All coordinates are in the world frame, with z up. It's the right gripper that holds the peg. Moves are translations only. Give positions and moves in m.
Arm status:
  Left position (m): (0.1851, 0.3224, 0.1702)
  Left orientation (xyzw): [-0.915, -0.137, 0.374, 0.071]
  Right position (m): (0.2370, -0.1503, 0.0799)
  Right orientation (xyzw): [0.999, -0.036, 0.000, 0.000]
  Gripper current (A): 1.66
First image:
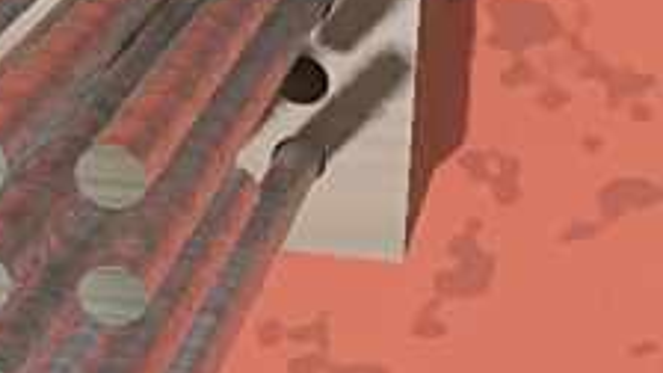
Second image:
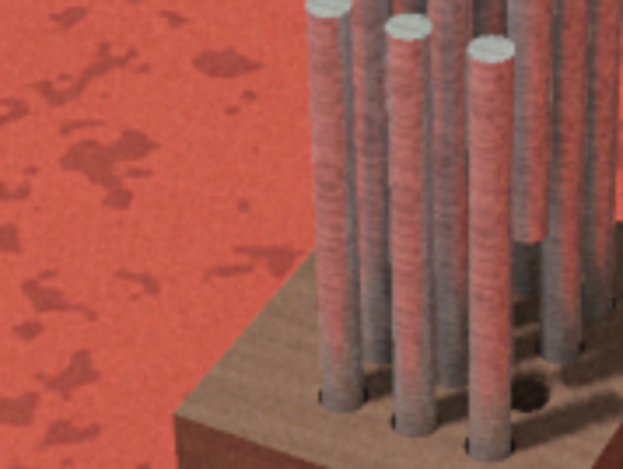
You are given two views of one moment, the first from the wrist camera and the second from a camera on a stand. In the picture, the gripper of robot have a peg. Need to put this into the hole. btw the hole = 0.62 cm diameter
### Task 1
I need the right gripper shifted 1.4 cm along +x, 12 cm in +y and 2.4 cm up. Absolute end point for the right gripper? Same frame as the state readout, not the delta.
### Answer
(0.2510, -0.0303, 0.1039)

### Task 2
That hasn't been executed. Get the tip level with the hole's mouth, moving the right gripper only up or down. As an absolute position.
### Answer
(0.2370, -0.1503, 0.0545)
